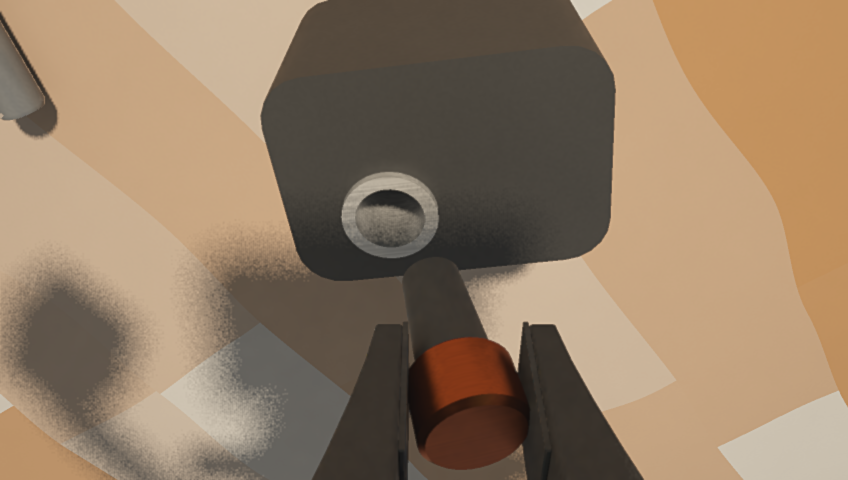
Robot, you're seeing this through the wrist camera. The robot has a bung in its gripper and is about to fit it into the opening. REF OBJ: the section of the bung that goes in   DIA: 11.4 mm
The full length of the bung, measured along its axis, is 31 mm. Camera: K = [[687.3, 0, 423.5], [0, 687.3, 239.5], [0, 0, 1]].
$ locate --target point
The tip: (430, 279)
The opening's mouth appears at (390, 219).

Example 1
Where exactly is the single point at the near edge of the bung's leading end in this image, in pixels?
(432, 257)
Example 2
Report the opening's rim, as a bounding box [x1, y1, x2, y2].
[355, 189, 425, 247]
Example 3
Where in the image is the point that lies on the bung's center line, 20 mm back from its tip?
(457, 372)
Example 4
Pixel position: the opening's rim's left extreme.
(355, 218)
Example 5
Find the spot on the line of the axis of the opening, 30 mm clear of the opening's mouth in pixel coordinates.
(381, 339)
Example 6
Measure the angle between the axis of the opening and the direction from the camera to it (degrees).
33.6°
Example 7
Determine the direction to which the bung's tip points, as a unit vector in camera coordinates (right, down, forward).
[-0.19, -0.62, 0.76]
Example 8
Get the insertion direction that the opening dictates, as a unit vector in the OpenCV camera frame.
[0.00, -0.58, 0.82]
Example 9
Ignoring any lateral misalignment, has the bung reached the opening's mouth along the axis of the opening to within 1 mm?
No
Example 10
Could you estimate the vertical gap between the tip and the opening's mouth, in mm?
10.0 mm
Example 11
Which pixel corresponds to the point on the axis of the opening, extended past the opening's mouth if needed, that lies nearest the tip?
(387, 253)
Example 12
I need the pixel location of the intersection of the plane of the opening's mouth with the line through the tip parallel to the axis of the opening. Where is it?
(430, 244)
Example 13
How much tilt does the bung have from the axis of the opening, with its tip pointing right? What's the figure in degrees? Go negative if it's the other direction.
-10.9
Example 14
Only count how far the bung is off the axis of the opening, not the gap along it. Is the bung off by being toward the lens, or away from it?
Away from the lens, 5.1 mm.
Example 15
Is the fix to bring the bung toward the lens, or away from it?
Toward the lens, 5.1 mm.
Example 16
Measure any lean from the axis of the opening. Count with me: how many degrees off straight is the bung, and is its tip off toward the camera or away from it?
3.6 degrees, toward the camera.
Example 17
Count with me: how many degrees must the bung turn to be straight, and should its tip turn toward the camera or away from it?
3.6 degrees, away from the camera.
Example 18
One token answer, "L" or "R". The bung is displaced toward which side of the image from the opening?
R
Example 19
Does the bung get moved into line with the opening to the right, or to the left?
left
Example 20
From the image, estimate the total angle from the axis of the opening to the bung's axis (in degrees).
11.4°
